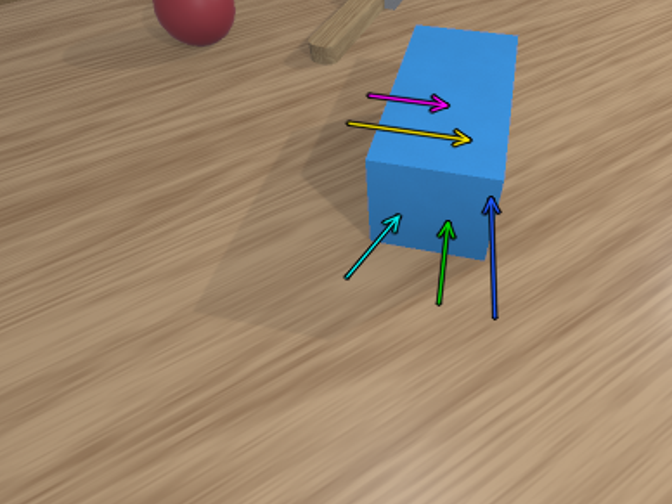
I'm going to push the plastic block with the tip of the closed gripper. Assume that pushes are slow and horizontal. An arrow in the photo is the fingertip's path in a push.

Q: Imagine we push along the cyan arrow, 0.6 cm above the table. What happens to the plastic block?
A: It slides along with almost no turn.
